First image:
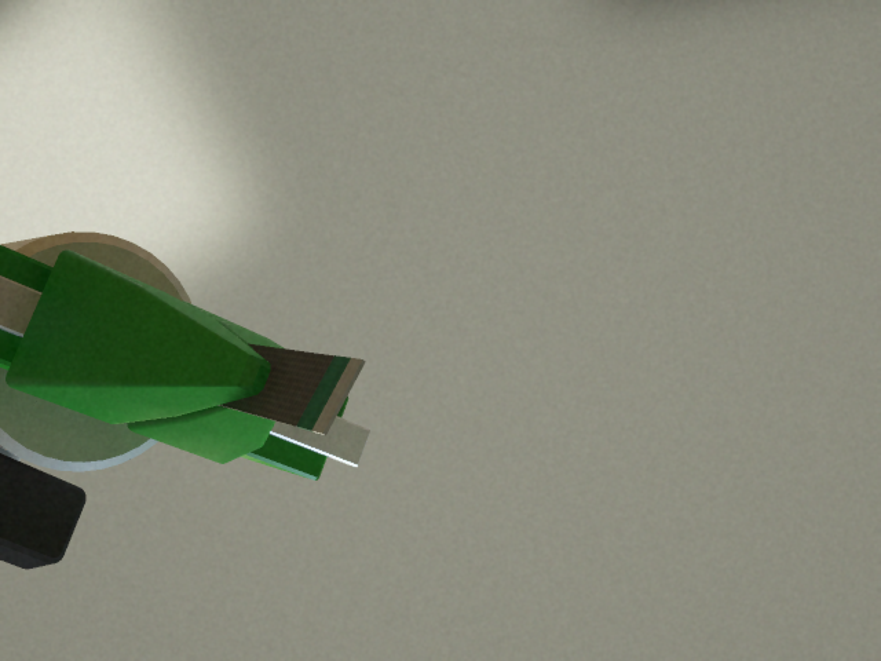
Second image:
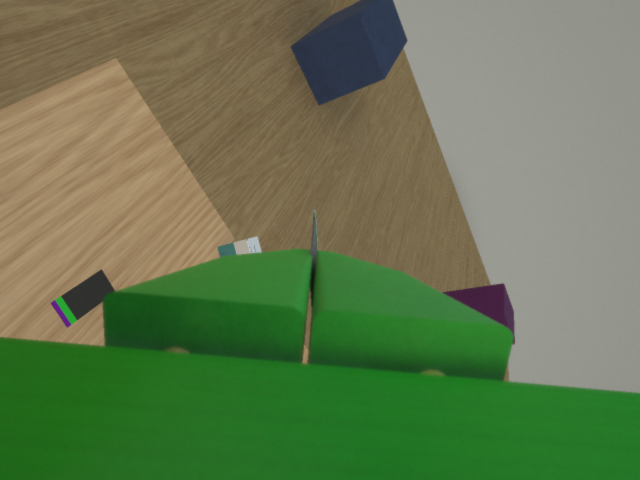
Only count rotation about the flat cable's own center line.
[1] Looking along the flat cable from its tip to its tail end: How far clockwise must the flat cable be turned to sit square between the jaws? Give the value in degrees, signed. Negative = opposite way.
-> -8

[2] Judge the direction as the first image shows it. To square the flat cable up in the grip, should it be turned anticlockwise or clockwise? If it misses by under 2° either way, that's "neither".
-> anticlockwise

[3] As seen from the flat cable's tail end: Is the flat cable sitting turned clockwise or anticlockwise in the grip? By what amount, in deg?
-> anticlockwise, 8°
